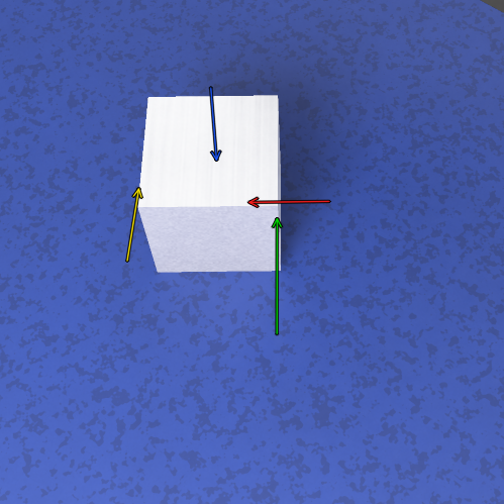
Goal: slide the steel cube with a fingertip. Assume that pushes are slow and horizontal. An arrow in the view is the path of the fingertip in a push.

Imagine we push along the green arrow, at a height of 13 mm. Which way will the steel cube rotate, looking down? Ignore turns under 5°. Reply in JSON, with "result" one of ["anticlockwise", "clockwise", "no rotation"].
{"result": "anticlockwise"}
